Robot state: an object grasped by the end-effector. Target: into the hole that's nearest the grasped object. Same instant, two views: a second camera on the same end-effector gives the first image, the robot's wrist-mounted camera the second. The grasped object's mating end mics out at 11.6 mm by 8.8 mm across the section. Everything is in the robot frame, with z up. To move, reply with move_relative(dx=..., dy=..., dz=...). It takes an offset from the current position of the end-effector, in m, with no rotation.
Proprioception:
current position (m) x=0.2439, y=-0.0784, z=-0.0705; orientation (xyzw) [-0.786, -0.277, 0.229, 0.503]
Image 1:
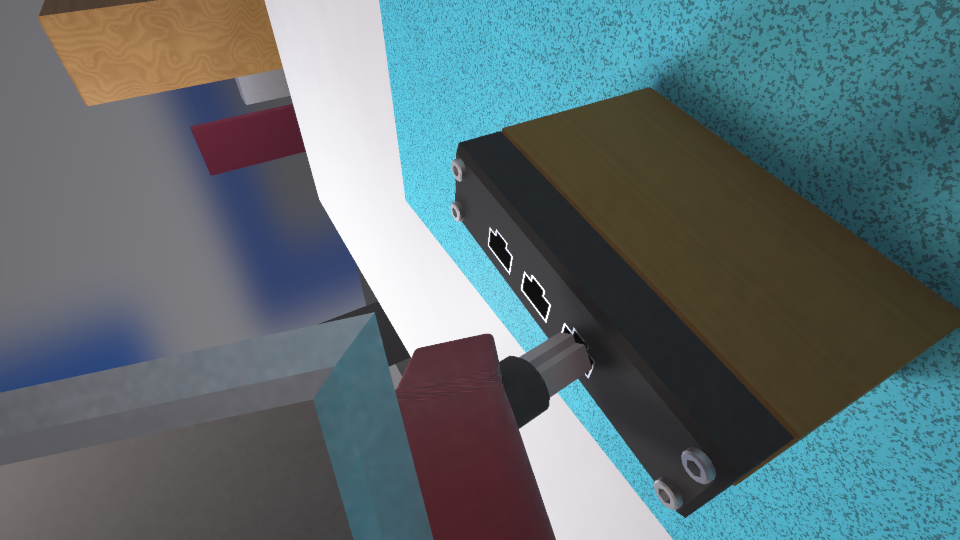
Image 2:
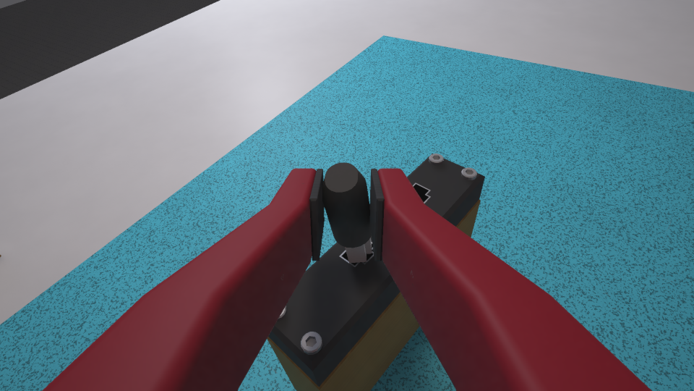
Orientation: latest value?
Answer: [-0.786, -0.277, 0.229, 0.503]
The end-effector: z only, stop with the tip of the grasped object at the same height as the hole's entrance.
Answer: move_relative(dx=0.0000, dy=0.0000, dz=-0.0010)
